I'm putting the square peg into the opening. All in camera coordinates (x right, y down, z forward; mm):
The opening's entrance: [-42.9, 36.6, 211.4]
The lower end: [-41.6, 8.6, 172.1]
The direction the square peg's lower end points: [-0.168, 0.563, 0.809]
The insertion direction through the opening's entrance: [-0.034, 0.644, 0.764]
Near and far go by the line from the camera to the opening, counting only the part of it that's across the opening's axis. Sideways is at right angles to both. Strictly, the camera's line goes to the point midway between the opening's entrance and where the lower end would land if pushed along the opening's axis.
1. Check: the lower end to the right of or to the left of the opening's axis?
Left

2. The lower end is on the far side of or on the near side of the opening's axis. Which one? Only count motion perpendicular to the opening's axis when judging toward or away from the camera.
Near side

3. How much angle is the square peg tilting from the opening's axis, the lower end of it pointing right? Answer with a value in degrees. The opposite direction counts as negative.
-6

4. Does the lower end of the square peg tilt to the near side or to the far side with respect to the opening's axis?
Far side
